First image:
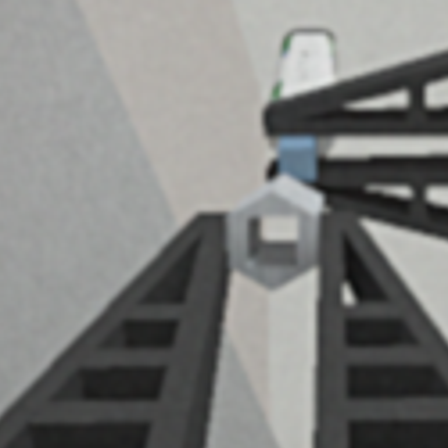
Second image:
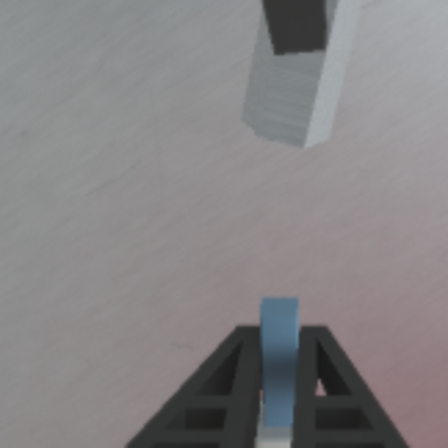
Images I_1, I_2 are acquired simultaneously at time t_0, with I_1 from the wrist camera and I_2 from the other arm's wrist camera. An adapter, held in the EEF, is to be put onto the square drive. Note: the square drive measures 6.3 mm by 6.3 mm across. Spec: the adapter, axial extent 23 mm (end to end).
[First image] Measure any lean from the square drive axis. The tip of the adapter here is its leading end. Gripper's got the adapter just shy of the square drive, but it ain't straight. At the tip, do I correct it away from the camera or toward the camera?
Toward

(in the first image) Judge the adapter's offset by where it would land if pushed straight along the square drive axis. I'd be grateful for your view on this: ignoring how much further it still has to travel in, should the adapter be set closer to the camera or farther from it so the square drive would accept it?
farther

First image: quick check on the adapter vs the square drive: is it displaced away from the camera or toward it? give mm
toward the camera, 1.5 mm

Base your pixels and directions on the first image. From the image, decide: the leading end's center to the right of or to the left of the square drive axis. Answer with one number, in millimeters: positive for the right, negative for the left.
-1.0
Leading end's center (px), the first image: x=284, y=218
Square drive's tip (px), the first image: x=296, y=164
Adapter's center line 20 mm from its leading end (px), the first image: x=274, y=238
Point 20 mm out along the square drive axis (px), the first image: x=291, y=203
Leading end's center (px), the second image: x=284, y=131
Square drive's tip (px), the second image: x=279, y=306
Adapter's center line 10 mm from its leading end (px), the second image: x=298, y=66
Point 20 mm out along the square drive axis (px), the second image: x=275, y=197
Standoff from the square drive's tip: 30.5 mm
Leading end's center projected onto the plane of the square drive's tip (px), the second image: x=288, y=304
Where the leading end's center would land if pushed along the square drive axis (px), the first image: x=292, y=156

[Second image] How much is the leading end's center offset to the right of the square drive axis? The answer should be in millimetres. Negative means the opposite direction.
1.7

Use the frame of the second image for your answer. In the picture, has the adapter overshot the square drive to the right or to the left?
It has overshot to the right.
